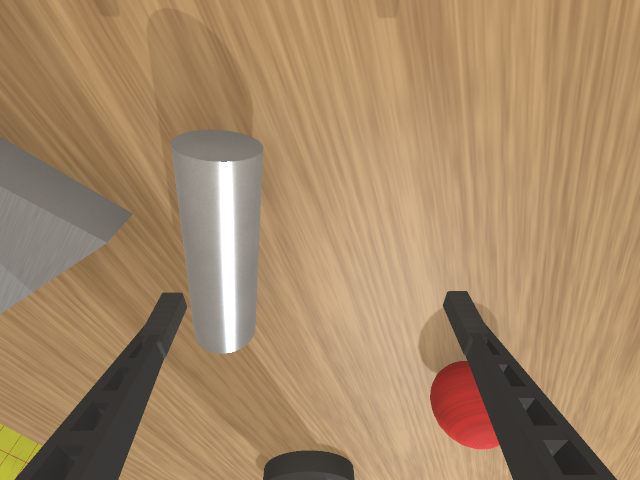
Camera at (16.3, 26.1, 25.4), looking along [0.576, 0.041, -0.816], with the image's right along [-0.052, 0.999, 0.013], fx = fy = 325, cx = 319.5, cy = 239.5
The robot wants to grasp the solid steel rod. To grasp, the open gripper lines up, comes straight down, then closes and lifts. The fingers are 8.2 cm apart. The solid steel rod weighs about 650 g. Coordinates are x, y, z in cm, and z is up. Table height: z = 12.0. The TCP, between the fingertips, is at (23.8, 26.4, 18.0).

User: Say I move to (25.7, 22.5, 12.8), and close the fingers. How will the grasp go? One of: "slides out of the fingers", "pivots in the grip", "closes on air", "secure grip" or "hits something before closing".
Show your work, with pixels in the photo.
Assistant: Open fingertips: (146, 246) and (317, 245)
Their height above the table: 0.8 cm
Way in: clear.
The fingers overlap it by 2.4 cm from their tips.
Width at the pads: 3.2 cm
Once gripped, the pads press on it about 5° from head-on.
Weight: about 650 g
Center of mass: (222, 254), 0.1 cm horizontally from the middle of where it's gripped
The pads can hold that.
Answer: secure grip
